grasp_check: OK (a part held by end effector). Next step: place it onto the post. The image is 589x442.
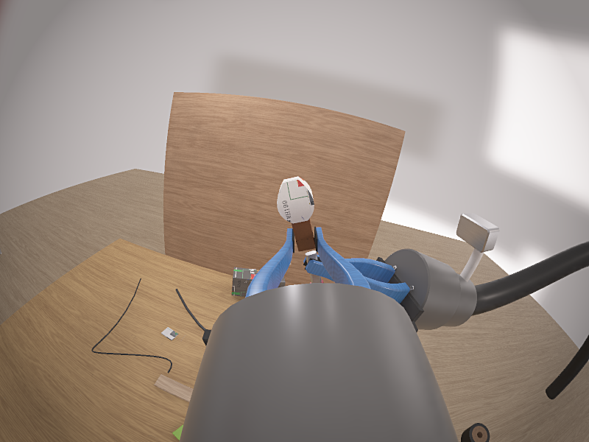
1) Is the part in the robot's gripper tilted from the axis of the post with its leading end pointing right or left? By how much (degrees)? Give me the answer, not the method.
right, 2 deg
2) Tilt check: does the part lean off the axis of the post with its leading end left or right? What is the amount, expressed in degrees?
right, 2 deg
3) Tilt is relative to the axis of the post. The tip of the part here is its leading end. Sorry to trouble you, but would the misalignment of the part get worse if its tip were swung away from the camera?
No
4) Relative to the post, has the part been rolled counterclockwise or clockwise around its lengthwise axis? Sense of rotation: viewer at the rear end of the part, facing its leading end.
clockwise
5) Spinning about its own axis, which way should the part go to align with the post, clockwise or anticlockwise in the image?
It should go anticlockwise.
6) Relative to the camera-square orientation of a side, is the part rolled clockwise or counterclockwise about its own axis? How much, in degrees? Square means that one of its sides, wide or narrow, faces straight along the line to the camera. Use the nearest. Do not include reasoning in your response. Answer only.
clockwise, 5 deg
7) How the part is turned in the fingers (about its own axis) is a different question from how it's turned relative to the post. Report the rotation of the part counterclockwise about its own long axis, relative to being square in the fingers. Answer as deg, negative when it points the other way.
0
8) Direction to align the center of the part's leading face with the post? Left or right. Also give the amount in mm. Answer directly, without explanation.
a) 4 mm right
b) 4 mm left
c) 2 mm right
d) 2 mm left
c
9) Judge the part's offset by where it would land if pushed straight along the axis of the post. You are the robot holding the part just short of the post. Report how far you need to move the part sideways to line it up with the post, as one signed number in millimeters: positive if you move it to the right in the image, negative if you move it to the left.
+2 mm
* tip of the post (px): (310,252)
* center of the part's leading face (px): (307,247)
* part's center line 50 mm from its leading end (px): (291,183)
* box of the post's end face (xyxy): [305, 250, 316, 255]
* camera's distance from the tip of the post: 17.4 cm
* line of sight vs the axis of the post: 54 deg
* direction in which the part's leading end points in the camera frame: [0.23, 0.89, 0.39]
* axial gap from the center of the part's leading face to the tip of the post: 5 mm
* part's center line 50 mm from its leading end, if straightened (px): (294,184)
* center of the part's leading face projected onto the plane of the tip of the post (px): (308,252)
